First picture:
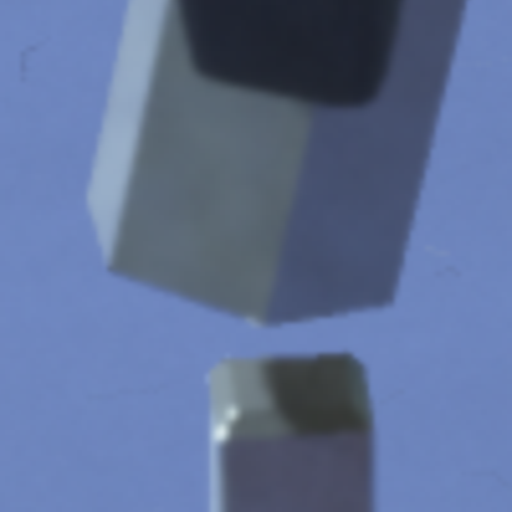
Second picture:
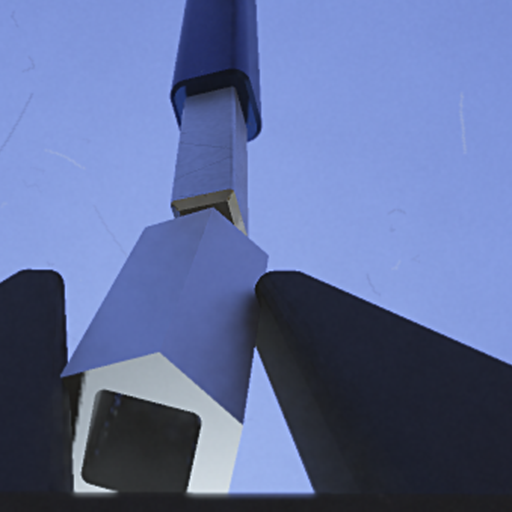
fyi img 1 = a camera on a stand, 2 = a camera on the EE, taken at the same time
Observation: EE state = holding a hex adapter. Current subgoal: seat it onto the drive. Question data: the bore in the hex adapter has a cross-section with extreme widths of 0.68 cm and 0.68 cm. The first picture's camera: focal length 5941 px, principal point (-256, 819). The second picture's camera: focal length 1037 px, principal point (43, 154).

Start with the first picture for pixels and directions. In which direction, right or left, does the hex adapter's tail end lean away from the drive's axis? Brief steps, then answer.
Leading end at (237, 257)
10 mm back along its center line: (289, 27)
If it were straight, that would be at (233, 26)
The difference has a component of 56.1 px right
At about 25.63 px/mm, that's 56.1 / 25.63 = 2.2 mm
Its tail end leans asin(2.2 / 10) = 13° that way, so its leading end points left
Answer: right
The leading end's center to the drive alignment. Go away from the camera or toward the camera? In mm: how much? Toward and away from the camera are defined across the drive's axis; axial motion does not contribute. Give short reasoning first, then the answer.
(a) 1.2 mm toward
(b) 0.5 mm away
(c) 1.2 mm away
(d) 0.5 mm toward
The first picture: leading end at (237, 257), drive at (290, 382)
The second picture: leading end at (199, 273), drive at (209, 226)
Let g be the gap along the axis, d the offset away from the first picture's camera, and s the offset to the right in the first picture
s ≈ -2.1 mm
In the first picture it looks 5.0 mm out along the axis: 0.89 g + 0.45 d = 5.0
In the second picture it looks -0.6 mm across the axis (right is positive): -0.97 d - 0.25 s = -0.6
Solving: g = 5.0 mm, d = 1.2 mm
Answer: a
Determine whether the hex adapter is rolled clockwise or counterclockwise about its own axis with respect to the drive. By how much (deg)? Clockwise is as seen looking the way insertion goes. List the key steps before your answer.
Across its leading end, its midline runs from (95, 208) to (381, 307)
Matched to the drive, that would run from (83, 233) to (390, 282)
So it's rolled about 25° clockwise
Answer: clockwise, 25°
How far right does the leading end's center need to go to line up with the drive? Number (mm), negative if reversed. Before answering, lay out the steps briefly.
Leading end at (237, 257), drive at (290, 382)
Gap along the axis ≈ 5.0 mm
Pushed straight on, it lands at (238, 369)
Its miss has a component of 51.8 px left
Scale that way ≈ 24.88 px/mm
Offset = 51.8 / 24.88 = 2.1 mm
Answer: 2.1
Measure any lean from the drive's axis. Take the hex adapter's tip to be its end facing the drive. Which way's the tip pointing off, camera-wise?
Toward the camera.
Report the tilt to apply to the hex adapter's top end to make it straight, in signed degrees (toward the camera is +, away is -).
+2°
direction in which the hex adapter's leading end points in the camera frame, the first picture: [-0.17, 0.86, 0.49]
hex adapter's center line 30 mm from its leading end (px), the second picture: (150, 418)
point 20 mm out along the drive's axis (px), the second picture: (202, 346)
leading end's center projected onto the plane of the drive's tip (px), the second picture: (201, 247)
